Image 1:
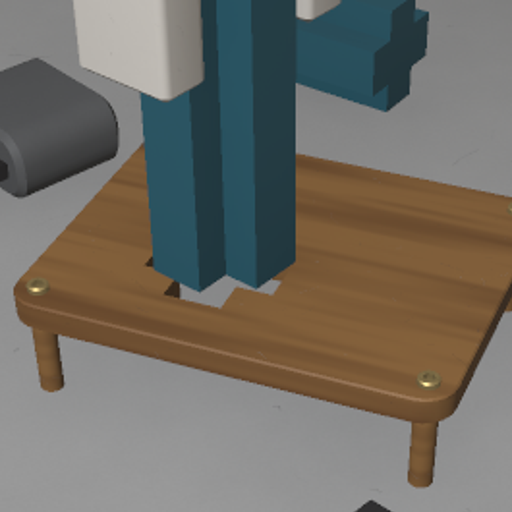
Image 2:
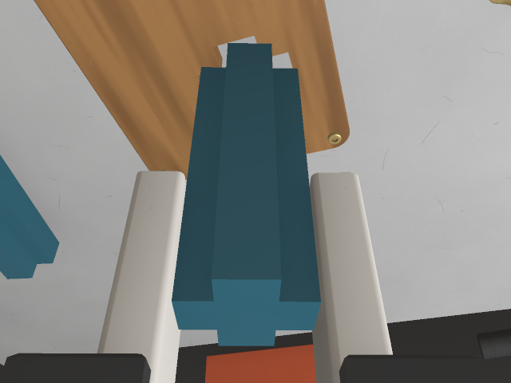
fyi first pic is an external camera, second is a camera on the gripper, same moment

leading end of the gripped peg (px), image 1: (222, 250)
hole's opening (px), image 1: (219, 263)
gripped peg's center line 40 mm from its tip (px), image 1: (215, 60)
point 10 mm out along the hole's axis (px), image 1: (218, 220)
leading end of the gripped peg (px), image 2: (249, 85)
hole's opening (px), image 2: (248, 81)
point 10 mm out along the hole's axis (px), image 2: (247, 101)
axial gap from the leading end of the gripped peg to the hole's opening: 3.9 mm
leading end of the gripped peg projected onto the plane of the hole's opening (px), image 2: (249, 77)
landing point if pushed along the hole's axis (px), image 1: (223, 267)
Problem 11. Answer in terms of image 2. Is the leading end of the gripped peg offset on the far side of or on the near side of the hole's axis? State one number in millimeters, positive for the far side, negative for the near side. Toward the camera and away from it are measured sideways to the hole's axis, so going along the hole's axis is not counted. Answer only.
-1.4
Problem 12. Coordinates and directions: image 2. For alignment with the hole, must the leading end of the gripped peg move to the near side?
no
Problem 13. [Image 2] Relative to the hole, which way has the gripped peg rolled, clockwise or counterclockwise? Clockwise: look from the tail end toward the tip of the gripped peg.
clockwise
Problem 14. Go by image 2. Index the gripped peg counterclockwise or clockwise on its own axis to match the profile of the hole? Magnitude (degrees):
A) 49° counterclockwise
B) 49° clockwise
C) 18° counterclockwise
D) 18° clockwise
C
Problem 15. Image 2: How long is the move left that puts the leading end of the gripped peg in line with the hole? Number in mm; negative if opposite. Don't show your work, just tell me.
0.4
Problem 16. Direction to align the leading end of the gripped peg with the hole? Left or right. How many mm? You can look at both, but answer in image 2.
left, 0.4 mm
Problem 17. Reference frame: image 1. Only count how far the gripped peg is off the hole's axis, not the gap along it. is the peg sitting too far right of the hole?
yes
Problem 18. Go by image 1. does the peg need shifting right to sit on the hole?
no
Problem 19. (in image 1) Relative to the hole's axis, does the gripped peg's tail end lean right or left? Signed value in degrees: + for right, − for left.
0
